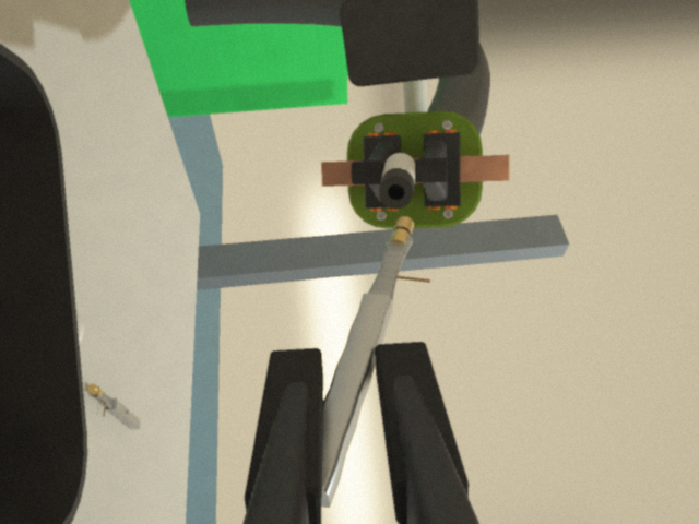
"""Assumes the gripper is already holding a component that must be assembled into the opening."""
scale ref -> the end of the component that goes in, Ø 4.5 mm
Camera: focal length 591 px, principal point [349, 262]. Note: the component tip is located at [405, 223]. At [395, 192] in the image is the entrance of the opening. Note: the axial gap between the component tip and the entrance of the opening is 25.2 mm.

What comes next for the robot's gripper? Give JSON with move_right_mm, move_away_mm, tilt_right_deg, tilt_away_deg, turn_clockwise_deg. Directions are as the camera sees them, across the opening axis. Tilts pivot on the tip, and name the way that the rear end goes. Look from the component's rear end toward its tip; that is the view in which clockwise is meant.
{"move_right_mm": -3.8, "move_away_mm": 1.5, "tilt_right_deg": 7, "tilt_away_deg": -15, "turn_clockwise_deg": 0}
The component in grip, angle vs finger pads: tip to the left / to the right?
right
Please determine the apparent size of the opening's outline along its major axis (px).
16 px
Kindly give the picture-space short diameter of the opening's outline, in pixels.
15 px
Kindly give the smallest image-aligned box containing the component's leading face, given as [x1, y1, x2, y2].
[397, 216, 414, 230]
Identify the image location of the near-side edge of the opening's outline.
[397, 185]
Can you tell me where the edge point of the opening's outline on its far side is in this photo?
[394, 200]
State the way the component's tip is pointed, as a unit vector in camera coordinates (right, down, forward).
[0.27, -0.64, 0.72]
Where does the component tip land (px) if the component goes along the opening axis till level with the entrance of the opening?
[409, 189]
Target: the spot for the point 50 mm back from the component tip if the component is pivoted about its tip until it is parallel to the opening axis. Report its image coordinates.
[393, 330]
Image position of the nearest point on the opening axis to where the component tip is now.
[390, 226]
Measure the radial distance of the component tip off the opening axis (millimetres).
4.1 mm
